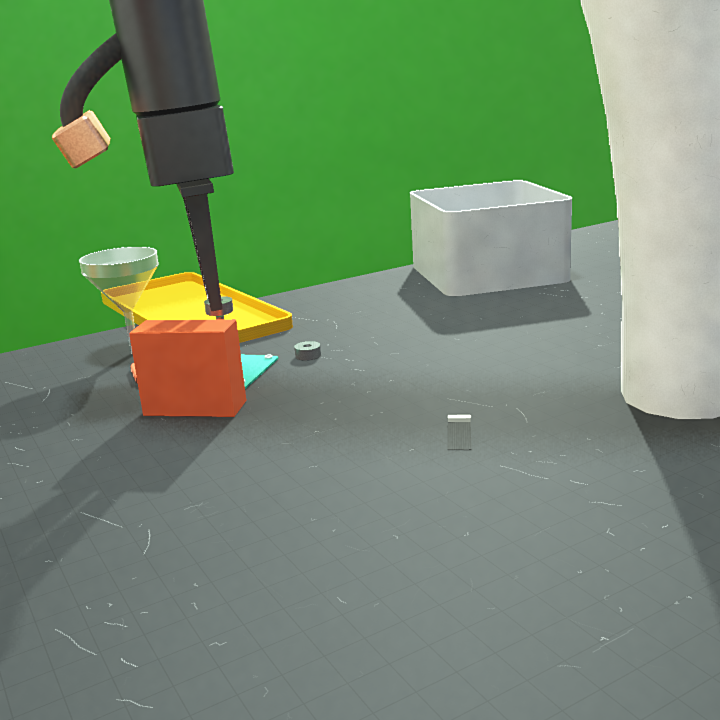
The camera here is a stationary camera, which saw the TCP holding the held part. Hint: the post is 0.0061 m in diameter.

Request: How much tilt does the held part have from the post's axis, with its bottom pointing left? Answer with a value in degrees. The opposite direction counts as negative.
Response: 0

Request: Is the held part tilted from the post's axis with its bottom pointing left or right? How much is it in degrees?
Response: 0 degrees

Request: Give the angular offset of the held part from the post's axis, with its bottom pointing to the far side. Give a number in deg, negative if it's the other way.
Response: 0

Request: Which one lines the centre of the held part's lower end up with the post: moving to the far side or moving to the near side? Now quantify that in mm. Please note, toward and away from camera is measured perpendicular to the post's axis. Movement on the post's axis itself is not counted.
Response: Can't tell exactly from this view: probably between 6 mm to the near side and 5 mm to the far side. A closer look or another angle would help.

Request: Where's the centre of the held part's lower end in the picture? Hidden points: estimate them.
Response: x=219, y=312

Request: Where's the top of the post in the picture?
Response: x=219, y=315

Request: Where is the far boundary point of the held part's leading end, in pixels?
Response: x=219, y=308

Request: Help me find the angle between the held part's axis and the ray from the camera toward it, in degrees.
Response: 74 degrees

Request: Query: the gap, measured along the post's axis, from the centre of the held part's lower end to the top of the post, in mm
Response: 3 mm

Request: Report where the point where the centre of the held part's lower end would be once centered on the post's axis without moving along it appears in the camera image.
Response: x=219, y=312

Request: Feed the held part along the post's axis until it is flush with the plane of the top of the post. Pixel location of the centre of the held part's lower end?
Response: x=220, y=316
